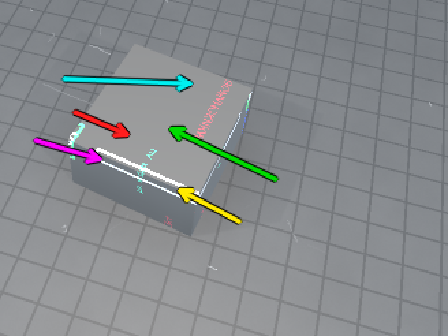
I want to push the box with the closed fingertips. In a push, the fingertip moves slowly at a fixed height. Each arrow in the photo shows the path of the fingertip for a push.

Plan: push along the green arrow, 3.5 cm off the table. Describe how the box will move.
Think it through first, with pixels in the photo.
The push goes from (275, 179) to (171, 129).
In the photo, it goes mostly left.
The center of mass is at (161, 135). Projected to the push's height, it's at (162, 124).
The push's line passes through the center of mass.
Pushing left, through the center of mass, slides it with almost no turn.
Answer: It slides along with almost no turn.
